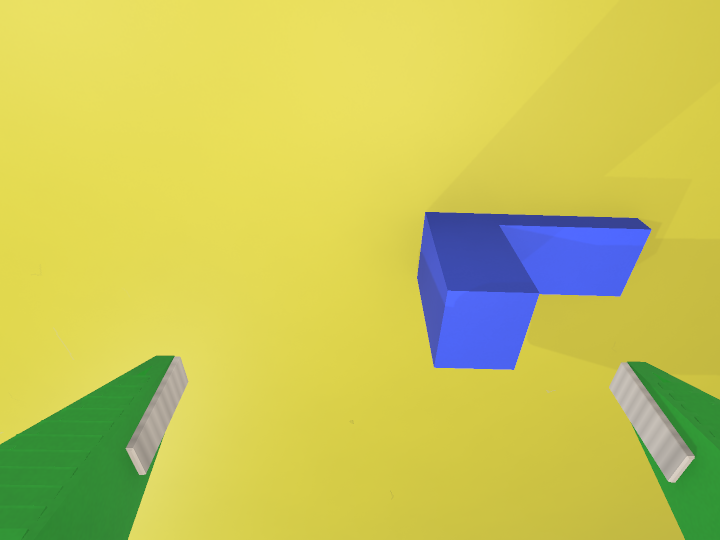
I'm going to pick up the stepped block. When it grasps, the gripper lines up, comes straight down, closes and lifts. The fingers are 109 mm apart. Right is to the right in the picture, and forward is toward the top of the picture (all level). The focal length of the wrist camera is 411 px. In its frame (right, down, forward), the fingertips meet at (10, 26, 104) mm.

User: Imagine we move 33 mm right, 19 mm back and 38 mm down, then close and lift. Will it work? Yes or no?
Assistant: Yes

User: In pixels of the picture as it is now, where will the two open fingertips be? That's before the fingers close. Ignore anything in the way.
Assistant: (328, 327) and (634, 331)

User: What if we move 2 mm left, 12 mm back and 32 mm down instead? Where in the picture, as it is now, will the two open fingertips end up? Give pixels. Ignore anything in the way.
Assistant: (222, 322) and (547, 326)

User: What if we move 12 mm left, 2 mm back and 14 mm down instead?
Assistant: (161, 336) and (544, 341)

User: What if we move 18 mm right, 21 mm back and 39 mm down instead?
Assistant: (288, 329) and (590, 333)

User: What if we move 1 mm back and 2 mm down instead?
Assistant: (188, 364) and (608, 369)
